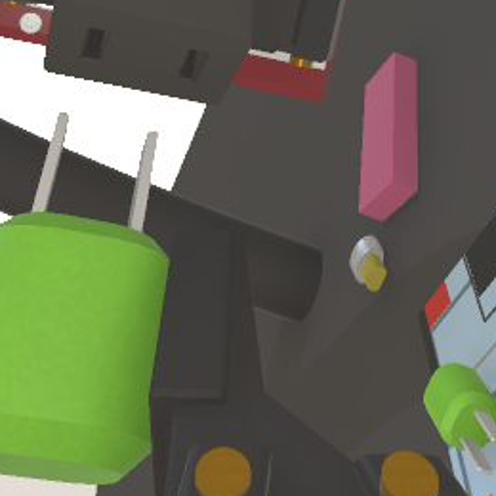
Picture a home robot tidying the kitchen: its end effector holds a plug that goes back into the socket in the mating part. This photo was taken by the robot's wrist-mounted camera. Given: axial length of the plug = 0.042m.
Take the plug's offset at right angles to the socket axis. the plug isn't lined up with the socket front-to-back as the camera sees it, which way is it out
back, away from the camera
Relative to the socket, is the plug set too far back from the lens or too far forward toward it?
Too far back from the lens, 17.2 mm.
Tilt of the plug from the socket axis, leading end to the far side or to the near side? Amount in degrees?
far side, 1.0°
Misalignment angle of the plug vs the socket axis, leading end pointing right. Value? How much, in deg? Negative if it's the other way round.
+2.0
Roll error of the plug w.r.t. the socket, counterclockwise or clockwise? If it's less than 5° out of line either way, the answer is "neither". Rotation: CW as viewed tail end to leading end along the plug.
neither
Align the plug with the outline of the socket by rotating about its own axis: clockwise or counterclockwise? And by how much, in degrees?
clockwise, 2.0°
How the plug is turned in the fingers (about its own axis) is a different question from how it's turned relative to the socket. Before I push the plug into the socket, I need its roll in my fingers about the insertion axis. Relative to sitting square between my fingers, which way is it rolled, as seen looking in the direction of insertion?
Clockwise
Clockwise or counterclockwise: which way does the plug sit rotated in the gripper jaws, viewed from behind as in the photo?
Clockwise
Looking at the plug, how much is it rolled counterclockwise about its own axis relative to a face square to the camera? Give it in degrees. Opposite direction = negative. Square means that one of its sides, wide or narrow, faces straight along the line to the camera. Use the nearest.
-0.9
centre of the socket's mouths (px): [143, 56]
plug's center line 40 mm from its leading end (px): [36, 445]
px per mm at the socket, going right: 7.9
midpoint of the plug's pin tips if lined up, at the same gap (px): [141, 70]
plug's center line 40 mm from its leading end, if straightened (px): [49, 448]
